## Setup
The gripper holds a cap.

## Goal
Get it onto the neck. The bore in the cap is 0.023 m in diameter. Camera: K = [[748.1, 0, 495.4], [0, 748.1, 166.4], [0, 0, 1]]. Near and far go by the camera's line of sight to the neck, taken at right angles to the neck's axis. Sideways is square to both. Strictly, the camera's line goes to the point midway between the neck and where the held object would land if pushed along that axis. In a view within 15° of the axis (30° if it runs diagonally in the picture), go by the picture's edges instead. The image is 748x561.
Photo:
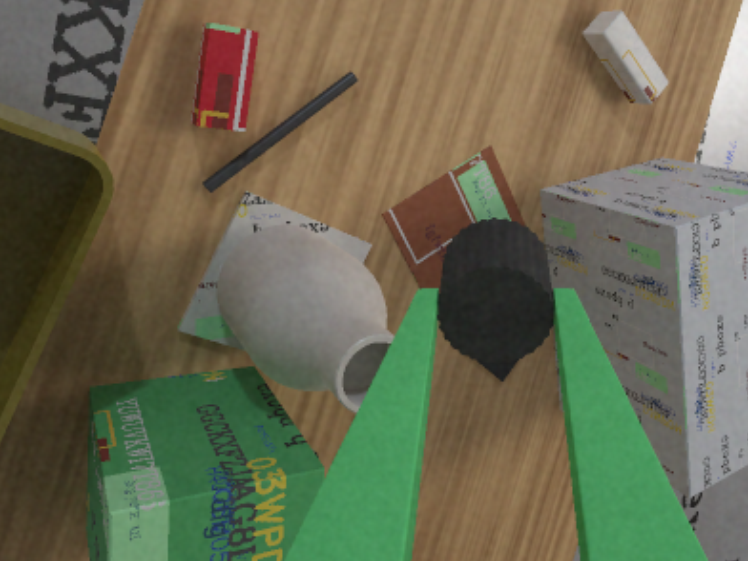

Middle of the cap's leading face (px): (495, 264)
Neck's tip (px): (375, 375)
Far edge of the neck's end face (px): (403, 392)
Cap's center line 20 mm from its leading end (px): (495, 310)
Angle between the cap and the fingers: 0°
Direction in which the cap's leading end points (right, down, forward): [0.00, -0.41, 0.91]
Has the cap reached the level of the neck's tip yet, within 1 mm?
No
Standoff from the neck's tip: 2.12 cm
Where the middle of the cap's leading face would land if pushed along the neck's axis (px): (456, 245)
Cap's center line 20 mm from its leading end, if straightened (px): (540, 285)
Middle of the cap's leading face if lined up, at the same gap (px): (408, 407)
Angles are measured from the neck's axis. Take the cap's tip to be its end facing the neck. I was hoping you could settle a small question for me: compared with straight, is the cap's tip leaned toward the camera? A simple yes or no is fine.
No
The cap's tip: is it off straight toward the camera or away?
Away, by 14°.
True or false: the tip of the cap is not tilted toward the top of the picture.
False
